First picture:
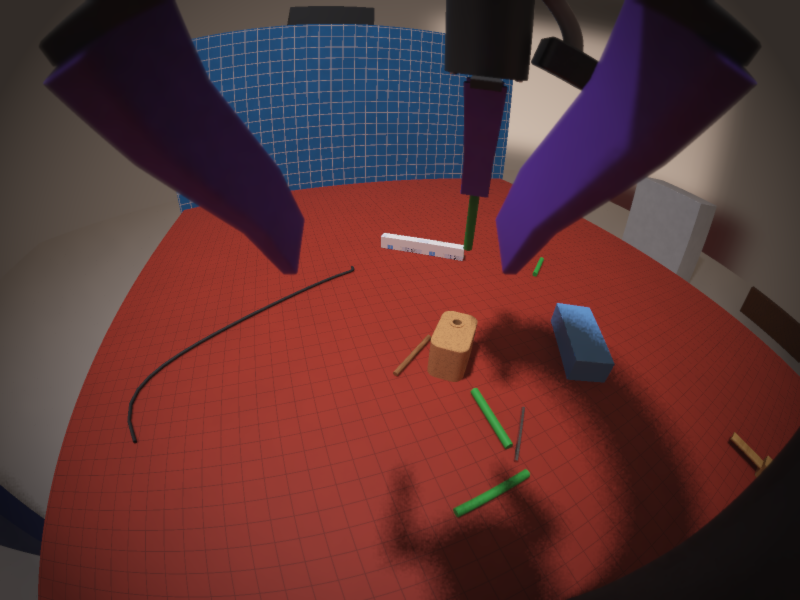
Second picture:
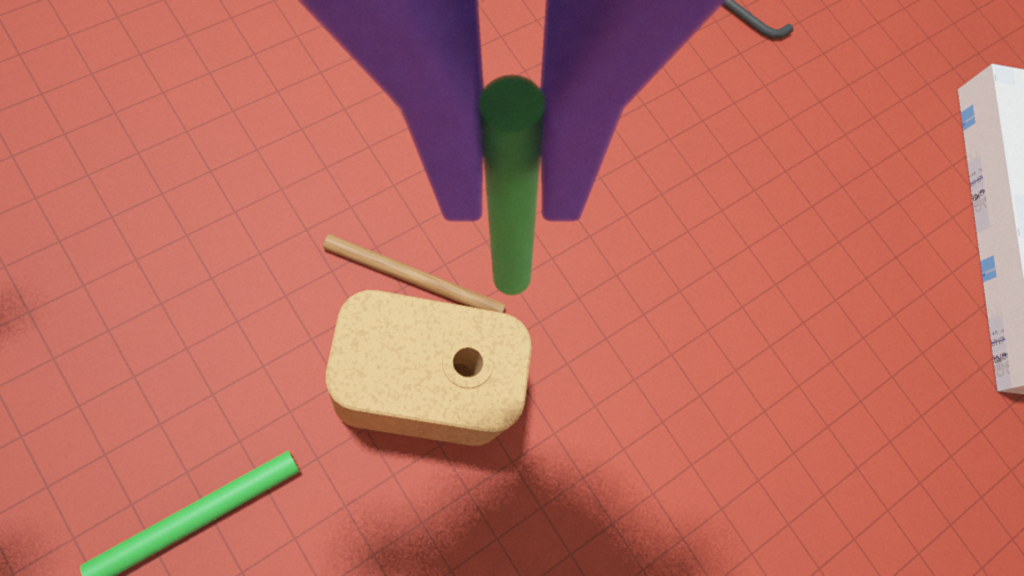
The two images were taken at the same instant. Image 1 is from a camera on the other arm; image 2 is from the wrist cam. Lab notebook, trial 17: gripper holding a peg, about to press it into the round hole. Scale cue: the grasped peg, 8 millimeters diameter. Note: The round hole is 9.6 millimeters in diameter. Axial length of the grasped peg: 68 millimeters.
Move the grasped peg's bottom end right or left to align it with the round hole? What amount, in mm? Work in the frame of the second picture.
right, 0.8 mm
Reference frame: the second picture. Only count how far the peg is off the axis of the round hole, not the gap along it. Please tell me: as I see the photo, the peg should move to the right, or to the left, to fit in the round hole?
To the right
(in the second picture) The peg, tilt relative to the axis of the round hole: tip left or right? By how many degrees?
right, 10°
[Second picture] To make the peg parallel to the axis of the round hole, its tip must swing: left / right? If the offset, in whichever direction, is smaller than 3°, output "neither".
left
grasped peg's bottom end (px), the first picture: (467, 248)
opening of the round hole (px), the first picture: (457, 322)
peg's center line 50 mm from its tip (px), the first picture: (474, 197)
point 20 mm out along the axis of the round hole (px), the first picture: (459, 305)
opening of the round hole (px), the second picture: (468, 362)
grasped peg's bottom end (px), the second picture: (512, 277)
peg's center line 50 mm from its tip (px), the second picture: (512, 169)
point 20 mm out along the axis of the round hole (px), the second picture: (476, 347)
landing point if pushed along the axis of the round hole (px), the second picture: (465, 360)
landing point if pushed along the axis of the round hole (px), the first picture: (456, 322)
